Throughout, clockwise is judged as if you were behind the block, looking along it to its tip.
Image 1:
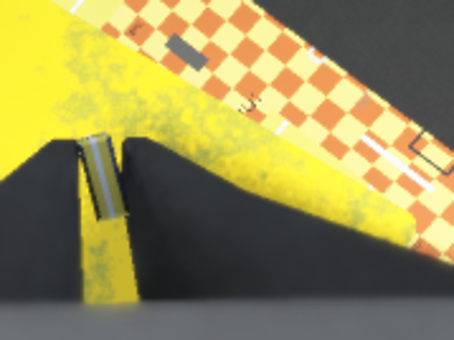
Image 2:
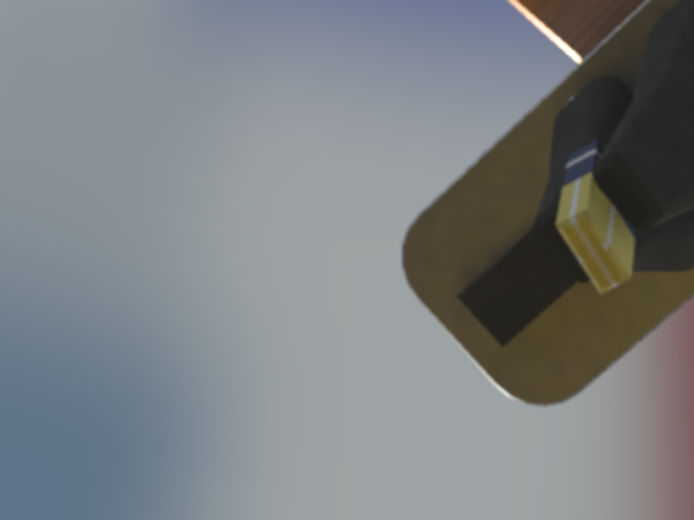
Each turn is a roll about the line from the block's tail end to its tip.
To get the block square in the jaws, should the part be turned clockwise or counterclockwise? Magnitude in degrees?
14° clockwise
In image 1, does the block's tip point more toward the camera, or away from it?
away
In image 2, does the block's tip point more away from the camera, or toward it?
toward
